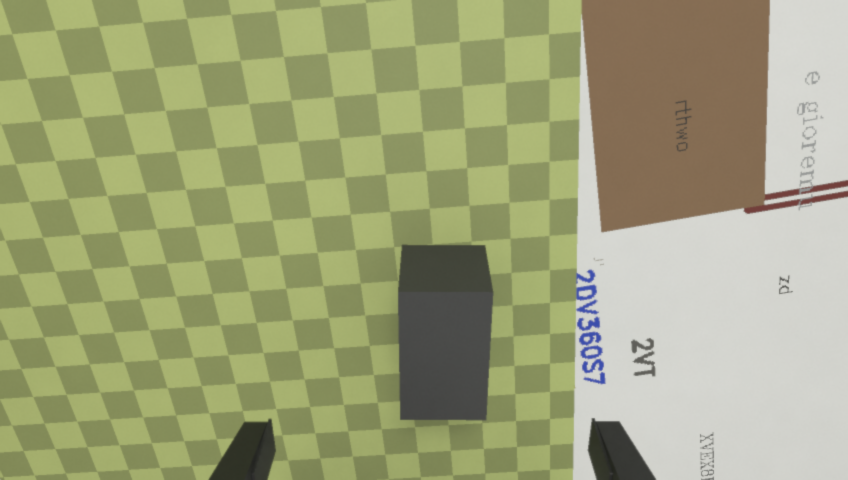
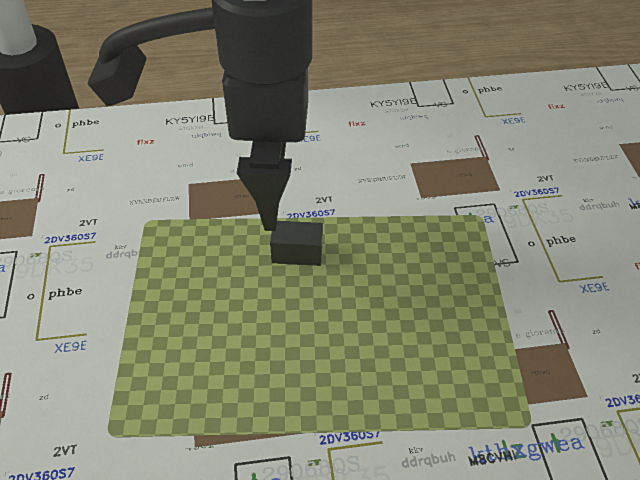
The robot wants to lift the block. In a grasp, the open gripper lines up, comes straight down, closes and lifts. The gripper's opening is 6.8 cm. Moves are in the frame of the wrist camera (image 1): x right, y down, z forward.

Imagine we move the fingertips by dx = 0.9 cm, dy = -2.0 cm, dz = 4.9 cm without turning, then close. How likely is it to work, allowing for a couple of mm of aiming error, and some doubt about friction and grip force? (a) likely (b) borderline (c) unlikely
b

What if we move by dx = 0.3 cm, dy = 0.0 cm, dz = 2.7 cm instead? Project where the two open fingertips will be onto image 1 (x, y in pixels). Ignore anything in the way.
[308, 404] and [574, 403]

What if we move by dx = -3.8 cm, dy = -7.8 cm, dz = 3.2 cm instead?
[156, 103] and [413, 101]
